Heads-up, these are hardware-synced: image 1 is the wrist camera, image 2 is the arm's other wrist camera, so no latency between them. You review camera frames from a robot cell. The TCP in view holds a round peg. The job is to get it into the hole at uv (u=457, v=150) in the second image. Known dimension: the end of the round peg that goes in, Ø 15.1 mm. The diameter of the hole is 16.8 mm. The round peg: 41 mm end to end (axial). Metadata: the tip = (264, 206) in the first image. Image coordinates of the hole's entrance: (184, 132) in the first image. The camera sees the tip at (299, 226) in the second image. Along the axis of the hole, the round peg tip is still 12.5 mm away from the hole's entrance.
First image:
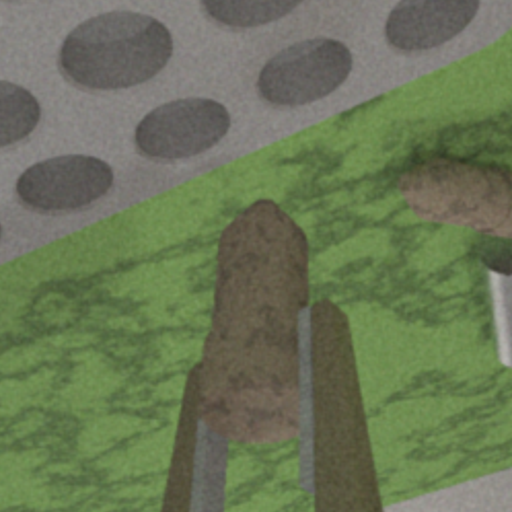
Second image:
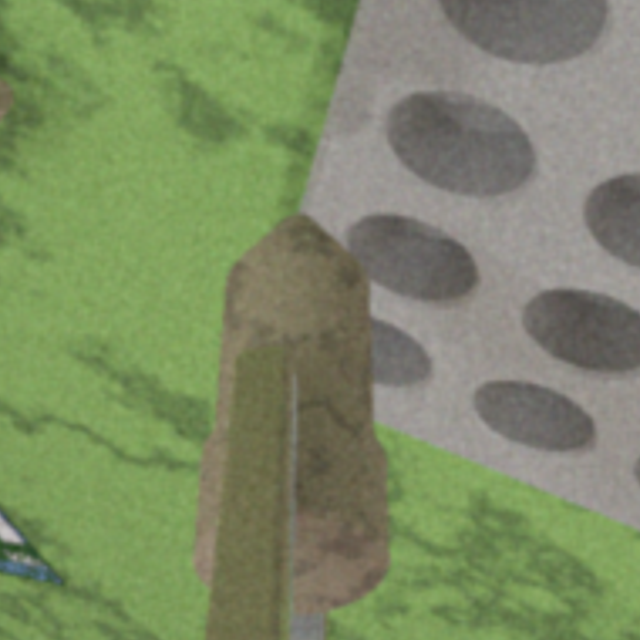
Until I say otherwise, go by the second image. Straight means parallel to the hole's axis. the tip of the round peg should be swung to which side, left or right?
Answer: right
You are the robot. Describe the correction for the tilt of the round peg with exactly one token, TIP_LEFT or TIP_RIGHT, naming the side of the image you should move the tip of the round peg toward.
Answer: TIP_RIGHT
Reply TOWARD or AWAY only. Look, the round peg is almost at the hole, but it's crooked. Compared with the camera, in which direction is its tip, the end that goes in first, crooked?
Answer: AWAY
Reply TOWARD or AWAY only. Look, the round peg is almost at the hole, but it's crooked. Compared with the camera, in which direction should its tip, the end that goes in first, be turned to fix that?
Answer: TOWARD
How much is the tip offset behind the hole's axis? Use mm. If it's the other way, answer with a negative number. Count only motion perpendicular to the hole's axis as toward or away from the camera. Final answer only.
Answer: +7.4
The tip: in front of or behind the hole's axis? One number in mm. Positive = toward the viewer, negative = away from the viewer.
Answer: -7.4
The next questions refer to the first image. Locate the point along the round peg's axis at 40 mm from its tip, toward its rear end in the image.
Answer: (258, 405)
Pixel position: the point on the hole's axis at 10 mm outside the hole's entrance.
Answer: (196, 178)
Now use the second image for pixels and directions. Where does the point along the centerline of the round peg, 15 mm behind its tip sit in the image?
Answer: (296, 333)
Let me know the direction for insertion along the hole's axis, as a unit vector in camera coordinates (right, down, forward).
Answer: [0.33, -0.72, 0.61]
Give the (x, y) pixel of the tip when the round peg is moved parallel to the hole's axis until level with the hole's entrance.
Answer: (336, 145)
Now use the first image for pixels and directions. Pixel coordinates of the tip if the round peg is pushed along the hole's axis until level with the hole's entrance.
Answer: (247, 151)
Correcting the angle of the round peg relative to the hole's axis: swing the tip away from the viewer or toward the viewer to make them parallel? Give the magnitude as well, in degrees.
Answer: toward, 14.9°
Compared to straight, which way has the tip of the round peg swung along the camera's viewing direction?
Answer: Away from the camera
